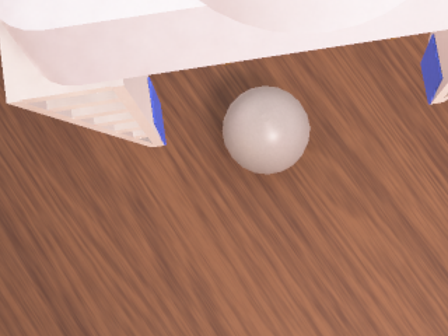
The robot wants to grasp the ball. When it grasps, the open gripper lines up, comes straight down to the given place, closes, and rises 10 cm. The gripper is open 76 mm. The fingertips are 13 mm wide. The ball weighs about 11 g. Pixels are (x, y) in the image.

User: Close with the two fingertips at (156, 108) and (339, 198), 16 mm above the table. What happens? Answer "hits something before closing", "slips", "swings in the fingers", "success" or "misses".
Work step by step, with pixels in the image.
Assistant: Way in: clear.
The fingers overlap it by 15 mm from their tips.
Width at the pads: 30 mm
Once gripped, the pads press on it about 20° from head-on.
Weight: about 11 g
Center of mass: (266, 130), 10 mm horizontally from the middle of where it's gripped
The pads can hold that.
Answer: success
